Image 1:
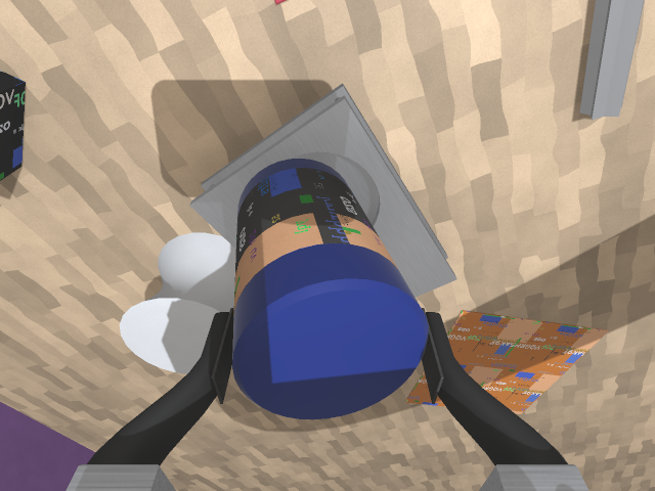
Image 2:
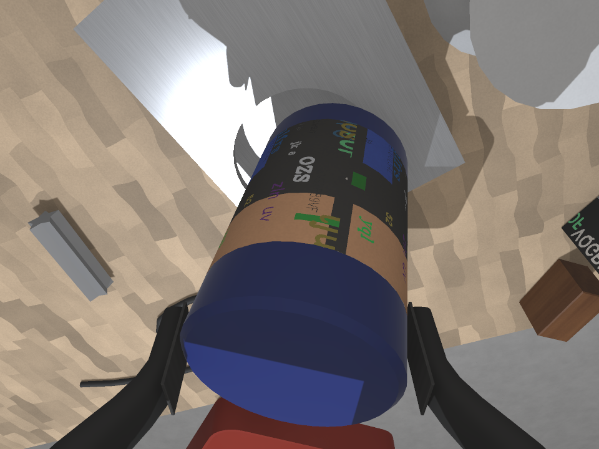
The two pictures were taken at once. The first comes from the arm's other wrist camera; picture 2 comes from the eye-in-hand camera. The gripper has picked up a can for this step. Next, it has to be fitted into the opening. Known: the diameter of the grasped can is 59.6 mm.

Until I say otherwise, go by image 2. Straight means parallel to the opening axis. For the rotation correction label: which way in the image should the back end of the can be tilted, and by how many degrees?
Right, 11°
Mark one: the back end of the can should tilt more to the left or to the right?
right
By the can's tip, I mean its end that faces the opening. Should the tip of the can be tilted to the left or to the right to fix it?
The tip should be tilted to the left.
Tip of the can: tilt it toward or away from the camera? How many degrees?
Away, 4°
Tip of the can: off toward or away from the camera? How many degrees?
Toward, 4°
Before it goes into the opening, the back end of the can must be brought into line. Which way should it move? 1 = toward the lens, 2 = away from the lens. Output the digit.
1
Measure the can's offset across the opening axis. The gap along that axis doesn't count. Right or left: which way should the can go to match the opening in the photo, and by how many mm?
Left, 12.1 mm
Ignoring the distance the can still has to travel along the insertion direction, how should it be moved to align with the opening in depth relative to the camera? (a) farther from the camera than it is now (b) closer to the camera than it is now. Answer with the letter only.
b
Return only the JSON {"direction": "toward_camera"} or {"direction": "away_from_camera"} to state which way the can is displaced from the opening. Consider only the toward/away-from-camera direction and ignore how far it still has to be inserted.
{"direction": "away_from_camera"}
